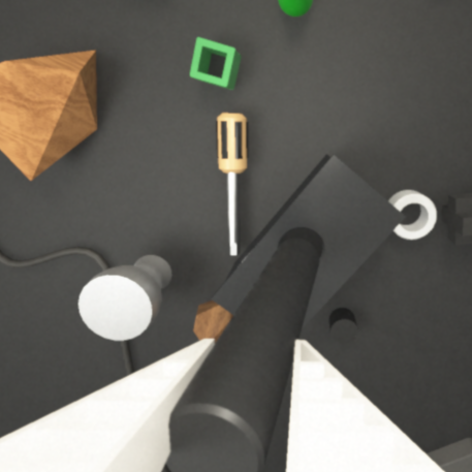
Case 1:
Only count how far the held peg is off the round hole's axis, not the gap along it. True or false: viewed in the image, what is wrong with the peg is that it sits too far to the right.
False
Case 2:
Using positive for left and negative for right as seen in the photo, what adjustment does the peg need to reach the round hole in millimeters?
-2.0 mm
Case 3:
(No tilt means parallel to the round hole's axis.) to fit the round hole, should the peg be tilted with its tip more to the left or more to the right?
left
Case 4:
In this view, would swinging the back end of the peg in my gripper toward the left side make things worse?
Yes
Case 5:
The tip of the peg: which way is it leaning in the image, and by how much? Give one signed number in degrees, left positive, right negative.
-9°
